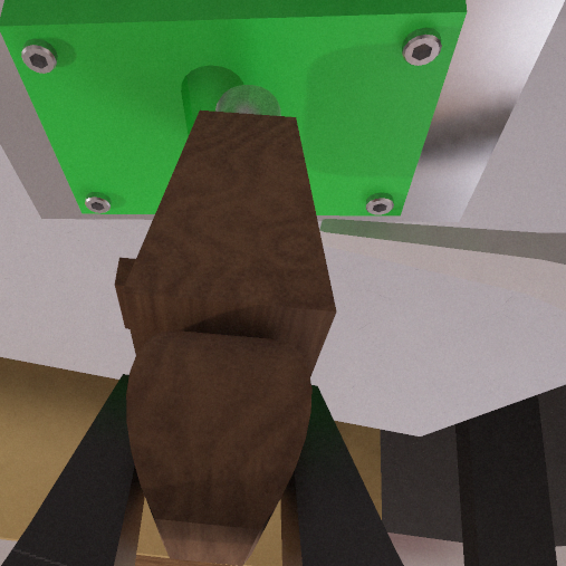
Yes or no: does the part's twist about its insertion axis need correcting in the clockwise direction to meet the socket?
No

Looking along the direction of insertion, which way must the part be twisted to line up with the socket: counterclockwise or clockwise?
counterclockwise

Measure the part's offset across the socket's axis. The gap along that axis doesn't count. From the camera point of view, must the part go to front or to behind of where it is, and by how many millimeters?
To behind, 3.8 mm

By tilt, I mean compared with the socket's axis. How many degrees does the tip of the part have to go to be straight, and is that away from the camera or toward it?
2°, toward the camera

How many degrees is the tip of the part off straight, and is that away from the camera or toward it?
2°, away from the camera

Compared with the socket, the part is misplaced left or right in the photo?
Right

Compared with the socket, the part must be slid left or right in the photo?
Left

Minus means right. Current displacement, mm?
-5.6 mm
